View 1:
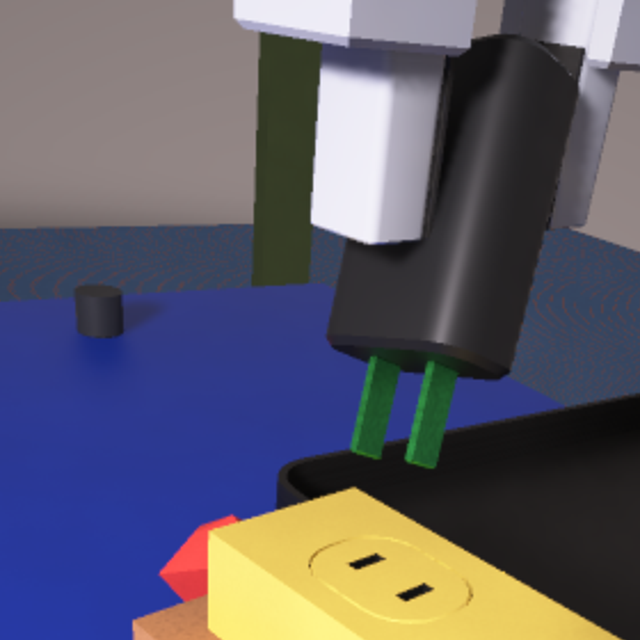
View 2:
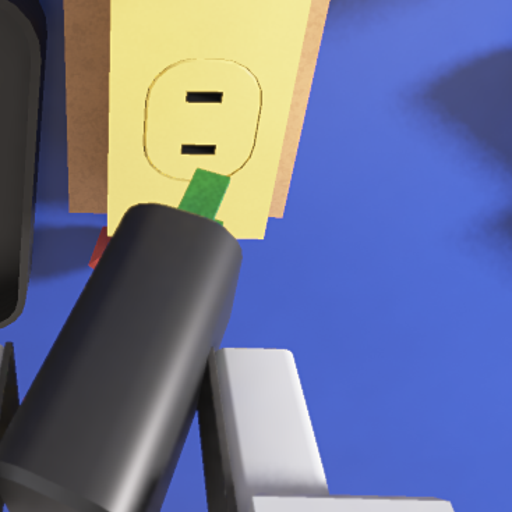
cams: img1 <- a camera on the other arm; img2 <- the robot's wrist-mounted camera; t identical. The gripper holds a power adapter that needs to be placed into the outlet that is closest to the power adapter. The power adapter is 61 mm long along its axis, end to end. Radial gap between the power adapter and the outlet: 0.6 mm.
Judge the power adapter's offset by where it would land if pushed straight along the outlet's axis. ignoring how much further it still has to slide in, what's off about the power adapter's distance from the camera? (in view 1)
it's too far

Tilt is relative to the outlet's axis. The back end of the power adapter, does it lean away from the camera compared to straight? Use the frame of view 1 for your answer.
Yes

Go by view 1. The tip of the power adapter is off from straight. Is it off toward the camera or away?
toward

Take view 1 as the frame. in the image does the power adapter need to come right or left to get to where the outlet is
right

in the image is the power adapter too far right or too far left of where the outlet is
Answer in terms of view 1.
too far left

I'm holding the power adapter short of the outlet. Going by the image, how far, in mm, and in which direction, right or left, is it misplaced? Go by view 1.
2.4 mm, left

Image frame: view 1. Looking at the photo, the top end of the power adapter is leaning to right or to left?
right

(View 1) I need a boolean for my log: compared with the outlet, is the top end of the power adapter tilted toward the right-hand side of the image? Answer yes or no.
yes

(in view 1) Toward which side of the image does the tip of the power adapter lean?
Left
